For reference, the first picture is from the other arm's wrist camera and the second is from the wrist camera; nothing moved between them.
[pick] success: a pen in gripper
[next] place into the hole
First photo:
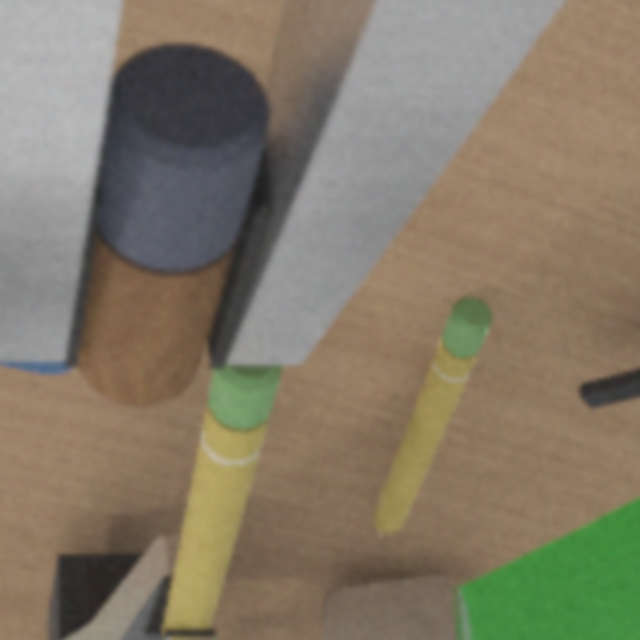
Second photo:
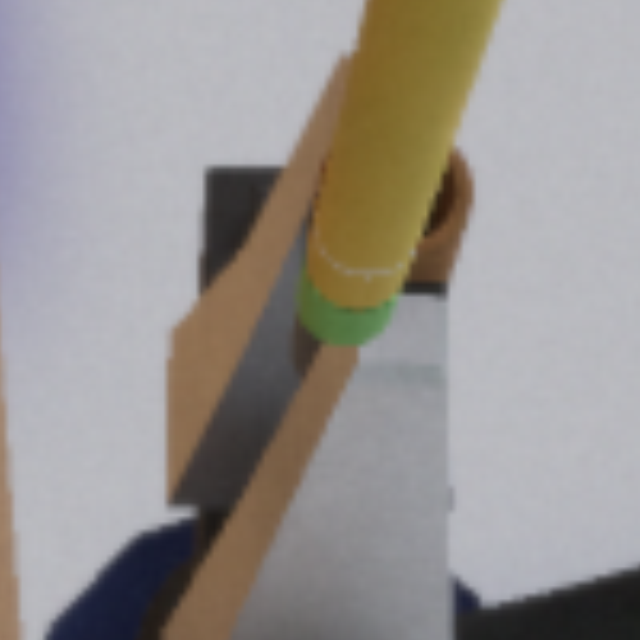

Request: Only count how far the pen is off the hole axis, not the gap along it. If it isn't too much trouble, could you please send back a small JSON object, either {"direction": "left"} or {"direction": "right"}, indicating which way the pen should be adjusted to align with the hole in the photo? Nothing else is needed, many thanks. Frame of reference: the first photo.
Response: {"direction": "left"}
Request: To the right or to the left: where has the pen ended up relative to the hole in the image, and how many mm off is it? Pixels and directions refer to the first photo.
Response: To the right, 11.0 mm
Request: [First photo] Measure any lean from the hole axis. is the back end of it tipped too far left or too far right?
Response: right
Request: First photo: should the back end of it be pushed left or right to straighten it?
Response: left
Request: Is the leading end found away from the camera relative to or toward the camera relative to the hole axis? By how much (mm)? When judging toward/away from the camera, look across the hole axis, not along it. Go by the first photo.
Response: away, 8.6 mm
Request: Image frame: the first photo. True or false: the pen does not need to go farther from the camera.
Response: True
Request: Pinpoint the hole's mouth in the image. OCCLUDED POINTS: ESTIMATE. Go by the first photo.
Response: [136, 352]
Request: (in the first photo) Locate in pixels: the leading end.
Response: [250, 356]
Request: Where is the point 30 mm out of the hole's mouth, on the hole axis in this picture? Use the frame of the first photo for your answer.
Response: [108, 483]
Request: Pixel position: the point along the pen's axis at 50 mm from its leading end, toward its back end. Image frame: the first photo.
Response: [206, 544]
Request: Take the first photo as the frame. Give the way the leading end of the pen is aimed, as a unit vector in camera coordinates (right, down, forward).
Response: [-0.05, -0.47, -0.88]
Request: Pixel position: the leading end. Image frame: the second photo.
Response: [344, 303]
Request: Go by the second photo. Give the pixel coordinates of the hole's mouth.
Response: [396, 187]
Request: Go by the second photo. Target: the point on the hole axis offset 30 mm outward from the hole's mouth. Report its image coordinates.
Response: [436, 11]
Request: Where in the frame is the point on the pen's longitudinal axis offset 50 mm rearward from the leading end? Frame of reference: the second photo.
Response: [423, 35]
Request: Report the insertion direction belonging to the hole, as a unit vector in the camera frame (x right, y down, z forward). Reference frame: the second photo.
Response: [0.00, 0.43, 0.90]
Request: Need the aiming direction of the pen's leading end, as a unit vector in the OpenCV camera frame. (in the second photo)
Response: [-0.01, 0.38, 0.93]
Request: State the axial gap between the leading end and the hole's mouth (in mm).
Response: 9.0 mm
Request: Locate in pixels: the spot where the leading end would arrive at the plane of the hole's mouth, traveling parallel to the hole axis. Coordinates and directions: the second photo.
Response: [335, 345]
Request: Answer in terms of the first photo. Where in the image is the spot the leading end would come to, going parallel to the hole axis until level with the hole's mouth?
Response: [266, 311]
